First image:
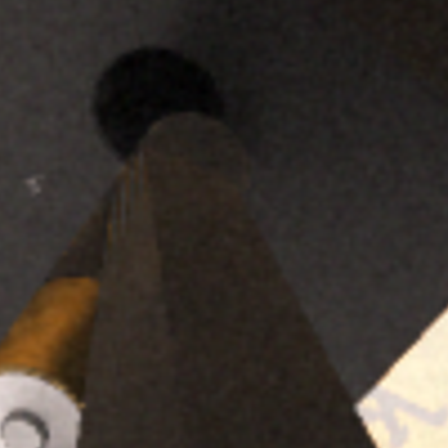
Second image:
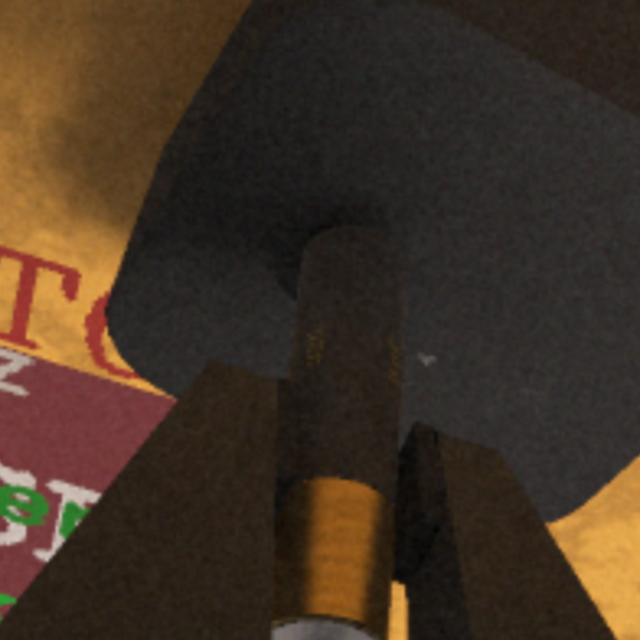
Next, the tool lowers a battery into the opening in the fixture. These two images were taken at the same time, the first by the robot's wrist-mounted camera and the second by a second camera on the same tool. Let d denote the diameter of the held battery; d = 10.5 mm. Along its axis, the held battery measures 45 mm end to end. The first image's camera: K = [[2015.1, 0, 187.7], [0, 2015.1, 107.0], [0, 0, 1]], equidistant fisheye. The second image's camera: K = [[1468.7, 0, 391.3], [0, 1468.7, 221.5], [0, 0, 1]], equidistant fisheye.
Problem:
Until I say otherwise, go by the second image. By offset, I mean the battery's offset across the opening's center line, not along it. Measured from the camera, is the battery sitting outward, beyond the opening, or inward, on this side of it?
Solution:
Inward
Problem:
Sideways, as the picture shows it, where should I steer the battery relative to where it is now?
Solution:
Further left
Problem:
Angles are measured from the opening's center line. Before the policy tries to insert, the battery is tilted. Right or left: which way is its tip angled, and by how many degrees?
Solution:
Left, 4.3 degrees
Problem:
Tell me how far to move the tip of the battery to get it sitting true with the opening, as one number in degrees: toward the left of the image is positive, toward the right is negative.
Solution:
-4.3°
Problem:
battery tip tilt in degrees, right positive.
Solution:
-4.3
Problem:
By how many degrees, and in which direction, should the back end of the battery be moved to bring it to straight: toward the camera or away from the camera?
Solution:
1.9°, toward the camera
